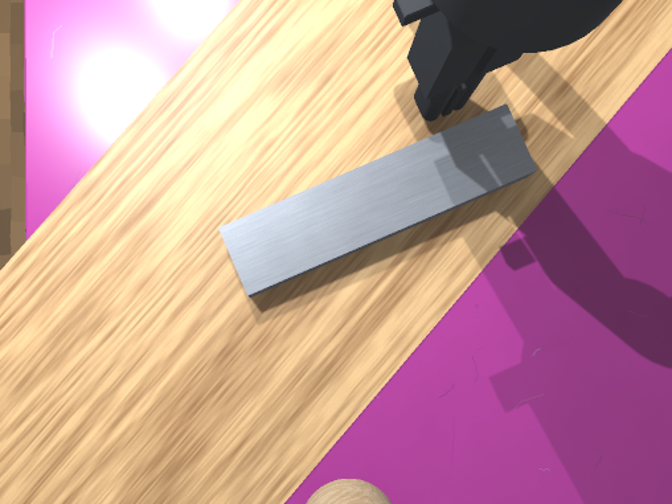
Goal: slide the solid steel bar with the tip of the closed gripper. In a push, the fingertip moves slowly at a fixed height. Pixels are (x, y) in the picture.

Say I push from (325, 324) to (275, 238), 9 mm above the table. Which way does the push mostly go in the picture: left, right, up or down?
up

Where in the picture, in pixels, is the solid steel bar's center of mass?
(376, 202)

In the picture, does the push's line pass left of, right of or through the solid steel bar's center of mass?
Left of it

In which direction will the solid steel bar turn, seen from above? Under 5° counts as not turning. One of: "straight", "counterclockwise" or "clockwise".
clockwise
